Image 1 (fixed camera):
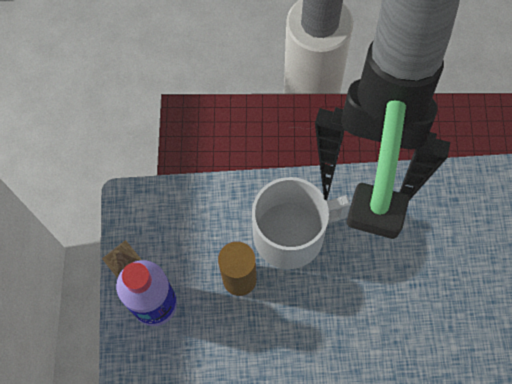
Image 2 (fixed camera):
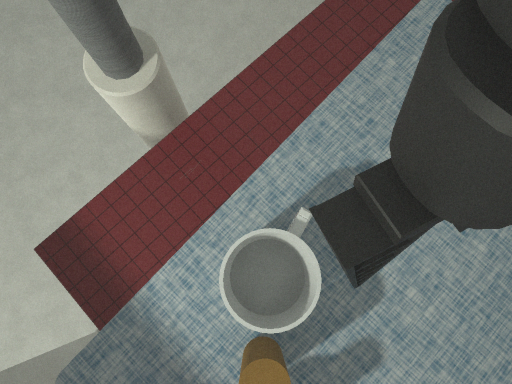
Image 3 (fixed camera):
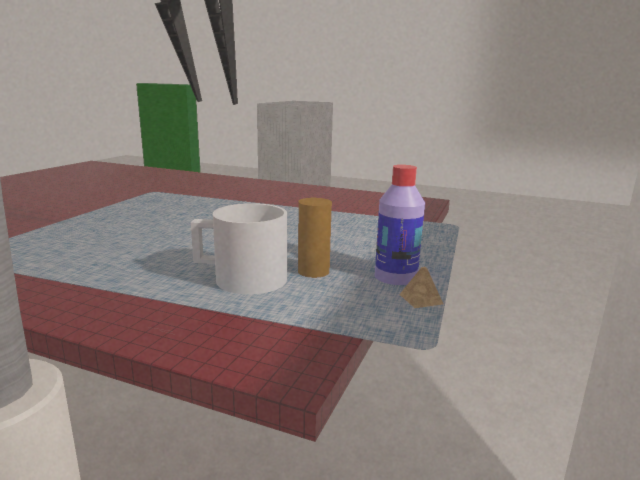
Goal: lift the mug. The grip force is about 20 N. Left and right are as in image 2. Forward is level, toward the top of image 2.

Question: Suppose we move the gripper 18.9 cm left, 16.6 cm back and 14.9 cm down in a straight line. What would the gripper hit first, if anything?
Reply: Nothing
